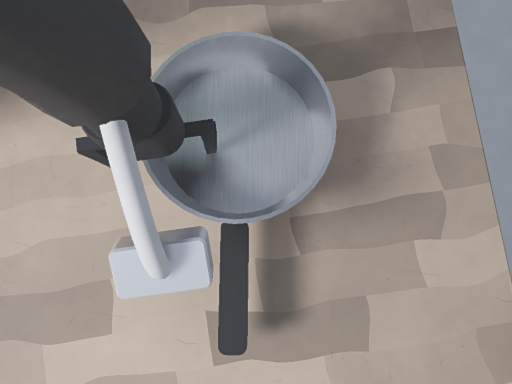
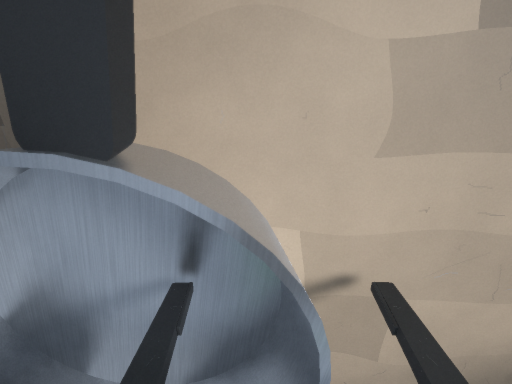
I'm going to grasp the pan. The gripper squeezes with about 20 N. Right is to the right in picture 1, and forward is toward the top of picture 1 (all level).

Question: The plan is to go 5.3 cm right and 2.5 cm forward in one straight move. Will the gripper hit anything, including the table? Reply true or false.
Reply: true
